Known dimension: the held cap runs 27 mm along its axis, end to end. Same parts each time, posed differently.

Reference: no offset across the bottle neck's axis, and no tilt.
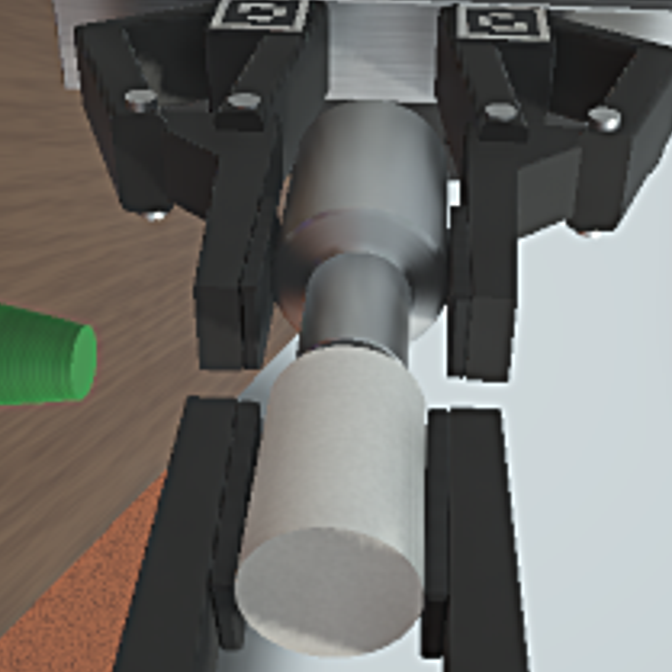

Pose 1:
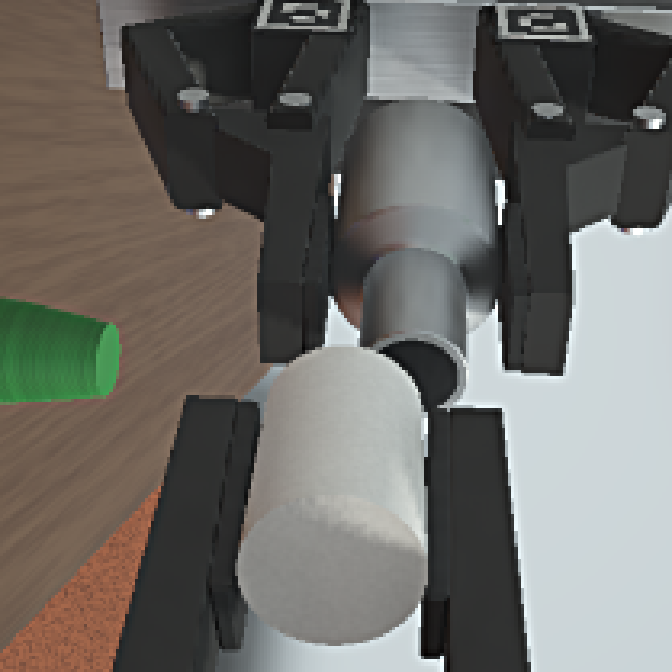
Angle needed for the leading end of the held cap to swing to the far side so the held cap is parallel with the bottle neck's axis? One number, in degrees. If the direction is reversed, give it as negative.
-7
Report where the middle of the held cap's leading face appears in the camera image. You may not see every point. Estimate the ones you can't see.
x=344, y=412

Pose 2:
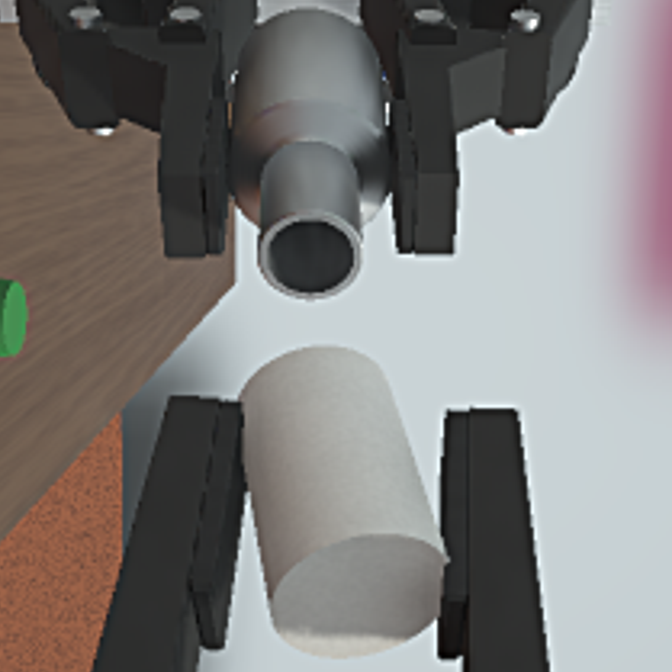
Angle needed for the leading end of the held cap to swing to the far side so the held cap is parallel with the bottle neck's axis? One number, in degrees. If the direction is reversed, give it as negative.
+2
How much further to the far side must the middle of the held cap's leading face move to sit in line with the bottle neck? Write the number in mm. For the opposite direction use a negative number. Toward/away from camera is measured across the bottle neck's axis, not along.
-5.3
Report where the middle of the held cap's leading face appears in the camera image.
x=313, y=405

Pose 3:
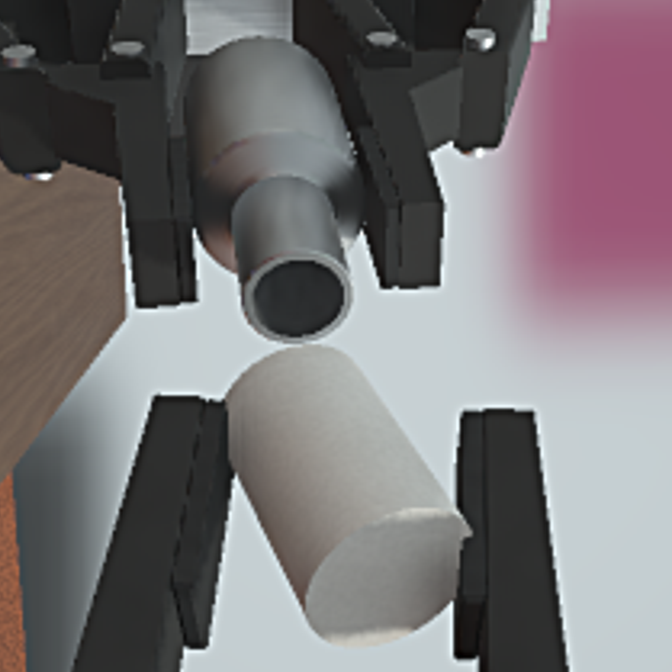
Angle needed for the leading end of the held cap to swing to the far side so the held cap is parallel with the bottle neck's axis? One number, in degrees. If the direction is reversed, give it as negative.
+2
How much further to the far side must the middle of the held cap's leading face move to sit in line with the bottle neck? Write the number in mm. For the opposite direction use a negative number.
-6.0
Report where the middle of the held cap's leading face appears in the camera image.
x=292, y=408
